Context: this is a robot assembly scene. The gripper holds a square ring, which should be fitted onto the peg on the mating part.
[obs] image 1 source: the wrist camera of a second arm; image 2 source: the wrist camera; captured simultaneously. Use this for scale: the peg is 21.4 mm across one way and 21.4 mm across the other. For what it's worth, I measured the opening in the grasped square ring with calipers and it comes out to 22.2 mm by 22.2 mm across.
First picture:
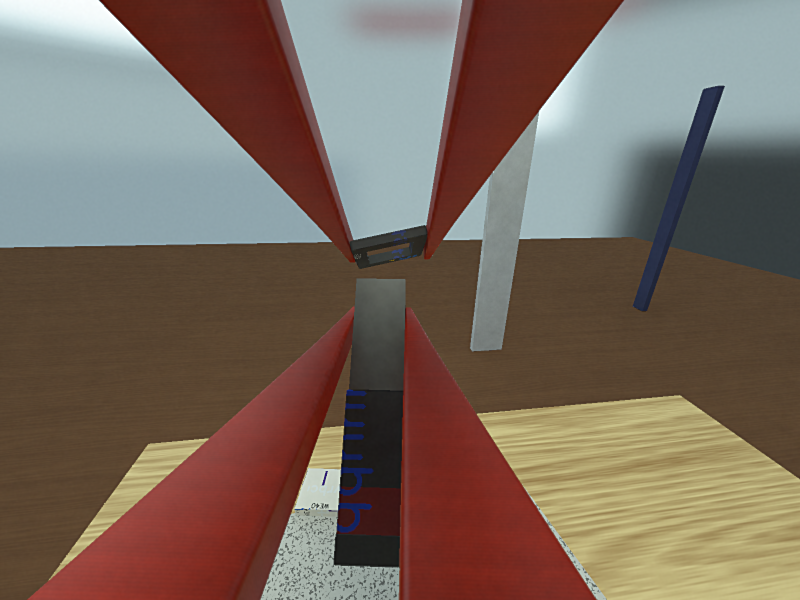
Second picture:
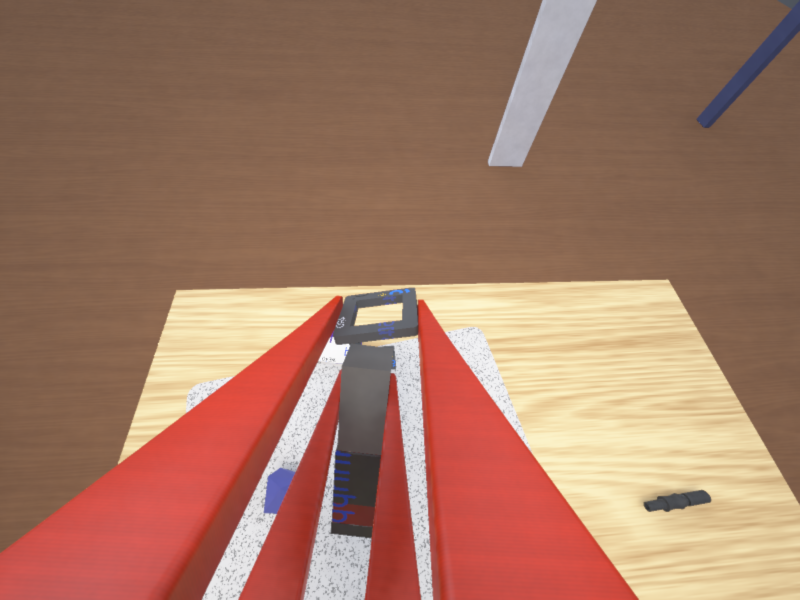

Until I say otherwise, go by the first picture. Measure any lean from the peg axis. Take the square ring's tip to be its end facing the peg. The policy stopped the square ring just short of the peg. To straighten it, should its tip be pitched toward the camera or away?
Its tip should be pitched toward the camera.

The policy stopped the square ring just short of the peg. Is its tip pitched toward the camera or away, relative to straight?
Its tip is pitched away from the camera.

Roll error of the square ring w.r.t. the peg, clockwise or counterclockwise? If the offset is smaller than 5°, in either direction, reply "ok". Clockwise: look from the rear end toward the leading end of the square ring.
ok

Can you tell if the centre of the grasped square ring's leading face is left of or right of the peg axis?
right

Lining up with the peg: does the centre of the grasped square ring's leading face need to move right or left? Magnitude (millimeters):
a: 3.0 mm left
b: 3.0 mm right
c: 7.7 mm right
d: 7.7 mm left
a

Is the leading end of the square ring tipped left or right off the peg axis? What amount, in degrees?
15° right

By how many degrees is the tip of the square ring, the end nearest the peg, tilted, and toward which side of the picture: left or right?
15° to the right

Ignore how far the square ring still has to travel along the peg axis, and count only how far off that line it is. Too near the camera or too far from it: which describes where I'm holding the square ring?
Too far from it.
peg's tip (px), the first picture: [382, 287]
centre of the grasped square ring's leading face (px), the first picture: [390, 253]
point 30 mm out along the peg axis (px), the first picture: [385, 230]
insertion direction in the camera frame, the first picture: [-0.02, 0.95, -0.30]
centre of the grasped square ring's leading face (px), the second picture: [379, 318]
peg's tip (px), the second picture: [369, 356]
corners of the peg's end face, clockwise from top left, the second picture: [350, 343], [393, 348], [390, 371], [341, 365]
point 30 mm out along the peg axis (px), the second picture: [374, 295]
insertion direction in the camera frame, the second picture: [-0.11, 0.94, 0.33]
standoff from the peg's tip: 18.6 mm
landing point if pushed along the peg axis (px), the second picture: [376, 354]
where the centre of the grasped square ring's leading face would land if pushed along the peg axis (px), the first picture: [389, 289]

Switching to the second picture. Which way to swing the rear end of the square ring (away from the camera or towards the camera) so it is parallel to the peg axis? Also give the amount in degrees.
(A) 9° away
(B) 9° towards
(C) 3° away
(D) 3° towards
A

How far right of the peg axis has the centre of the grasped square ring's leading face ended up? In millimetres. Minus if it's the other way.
3.1
